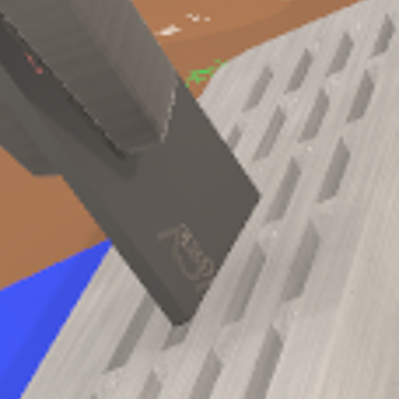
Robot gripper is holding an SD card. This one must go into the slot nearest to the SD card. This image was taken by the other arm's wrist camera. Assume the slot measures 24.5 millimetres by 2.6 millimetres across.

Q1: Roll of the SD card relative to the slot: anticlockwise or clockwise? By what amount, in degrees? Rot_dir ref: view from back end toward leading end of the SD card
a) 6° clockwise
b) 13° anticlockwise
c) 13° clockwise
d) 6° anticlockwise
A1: c
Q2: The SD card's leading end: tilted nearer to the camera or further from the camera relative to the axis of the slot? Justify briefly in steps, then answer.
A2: If it were straight, the SD card would be seen about 75° from end-on
It's seen about 72° from end-on
Its back end leans 75 - 72 = 3° nearer to the camera, so its leading end points further from the camera
Final answer: further
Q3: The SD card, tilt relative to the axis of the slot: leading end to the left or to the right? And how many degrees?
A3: 7° right
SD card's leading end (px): [220, 259]
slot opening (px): [249, 277]
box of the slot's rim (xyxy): [218, 230, 277, 328]
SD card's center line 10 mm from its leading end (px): [163, 179]
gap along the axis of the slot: 3.1 mm
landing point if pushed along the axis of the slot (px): [234, 286]
